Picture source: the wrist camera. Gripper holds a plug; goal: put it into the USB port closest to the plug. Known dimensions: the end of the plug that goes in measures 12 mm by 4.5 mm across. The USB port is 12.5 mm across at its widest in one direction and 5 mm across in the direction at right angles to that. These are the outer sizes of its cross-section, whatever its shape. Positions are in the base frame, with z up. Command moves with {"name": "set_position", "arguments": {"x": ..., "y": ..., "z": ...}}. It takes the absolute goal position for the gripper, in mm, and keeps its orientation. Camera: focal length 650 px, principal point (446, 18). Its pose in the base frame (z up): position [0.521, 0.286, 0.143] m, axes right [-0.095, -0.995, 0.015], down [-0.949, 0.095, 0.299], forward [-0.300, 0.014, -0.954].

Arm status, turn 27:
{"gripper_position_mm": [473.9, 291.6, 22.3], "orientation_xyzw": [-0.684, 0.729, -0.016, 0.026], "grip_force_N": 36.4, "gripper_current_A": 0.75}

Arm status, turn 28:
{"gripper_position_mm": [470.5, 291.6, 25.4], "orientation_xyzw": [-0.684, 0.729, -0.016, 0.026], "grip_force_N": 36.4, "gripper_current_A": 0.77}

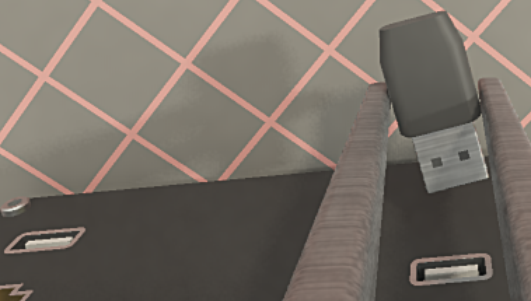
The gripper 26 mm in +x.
{"name": "set_position", "arguments": {"x": 496.5, "y": 291.6, "z": 25.4}}
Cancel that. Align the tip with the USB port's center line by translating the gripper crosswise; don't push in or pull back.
{"name": "set_position", "arguments": {"x": 470.5, "y": 294.2, "z": 37.5}}
